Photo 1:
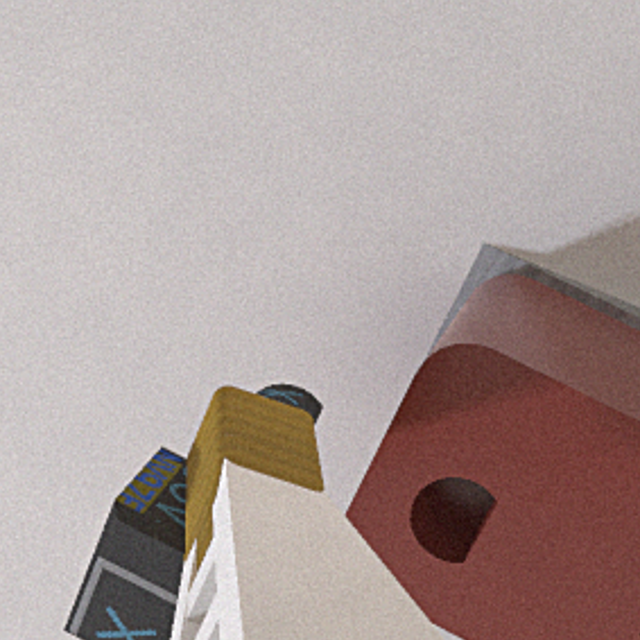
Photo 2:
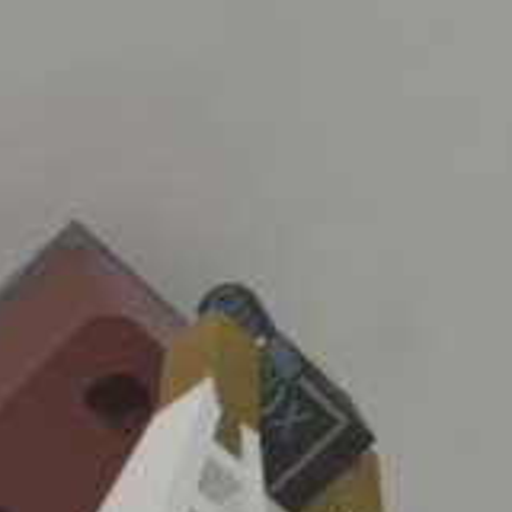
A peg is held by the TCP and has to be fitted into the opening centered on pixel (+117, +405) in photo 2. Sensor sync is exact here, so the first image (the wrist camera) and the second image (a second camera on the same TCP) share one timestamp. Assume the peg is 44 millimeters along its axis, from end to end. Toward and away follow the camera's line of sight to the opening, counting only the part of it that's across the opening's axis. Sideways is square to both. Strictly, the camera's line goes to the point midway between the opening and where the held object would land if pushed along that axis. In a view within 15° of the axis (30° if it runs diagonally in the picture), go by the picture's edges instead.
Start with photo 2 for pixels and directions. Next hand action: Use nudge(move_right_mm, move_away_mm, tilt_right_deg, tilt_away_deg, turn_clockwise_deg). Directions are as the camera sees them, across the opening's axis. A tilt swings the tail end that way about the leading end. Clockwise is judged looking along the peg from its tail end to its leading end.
nudge(-20.8, 5.0, 3, 0, 0)
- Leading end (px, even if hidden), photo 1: x=286, y=425
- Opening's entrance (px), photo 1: x=456, y=520
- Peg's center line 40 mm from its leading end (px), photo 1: x=172, y=591
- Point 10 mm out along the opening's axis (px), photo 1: x=439, y=556
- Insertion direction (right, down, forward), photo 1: [0.34, -0.36, 0.87]
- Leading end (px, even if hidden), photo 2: x=228, y=314
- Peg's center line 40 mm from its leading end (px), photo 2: x=291, y=435
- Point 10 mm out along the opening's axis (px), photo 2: x=128, y=433
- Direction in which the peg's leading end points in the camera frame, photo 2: [-0.22, -0.39, 0.89]
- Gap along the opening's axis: 1.7 mm
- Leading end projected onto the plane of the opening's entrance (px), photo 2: x=225, y=310
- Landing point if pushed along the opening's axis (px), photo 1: x=291, y=420
